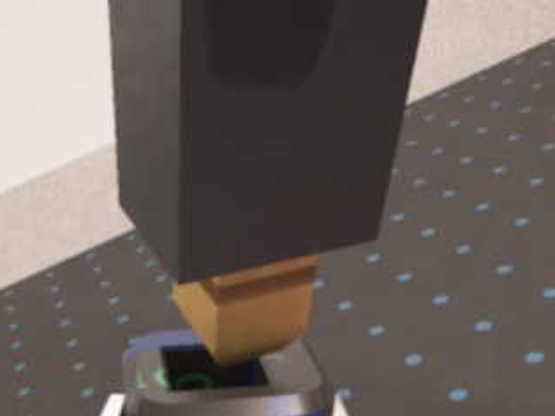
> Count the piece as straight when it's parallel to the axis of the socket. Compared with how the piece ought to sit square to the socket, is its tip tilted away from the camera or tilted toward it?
Away from the camera
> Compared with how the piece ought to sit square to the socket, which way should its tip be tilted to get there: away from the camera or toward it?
Toward it
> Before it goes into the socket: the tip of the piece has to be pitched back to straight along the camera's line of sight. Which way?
Toward the lens
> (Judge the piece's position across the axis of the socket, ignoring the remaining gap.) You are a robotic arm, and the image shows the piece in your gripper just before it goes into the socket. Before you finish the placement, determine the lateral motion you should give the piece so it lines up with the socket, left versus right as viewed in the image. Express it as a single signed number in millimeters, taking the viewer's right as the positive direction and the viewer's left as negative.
-3.4 mm
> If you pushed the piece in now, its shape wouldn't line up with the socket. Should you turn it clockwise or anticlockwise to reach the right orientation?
Turn it clockwise.
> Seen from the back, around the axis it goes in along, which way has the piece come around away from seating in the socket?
Counterclockwise
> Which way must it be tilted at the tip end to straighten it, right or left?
right
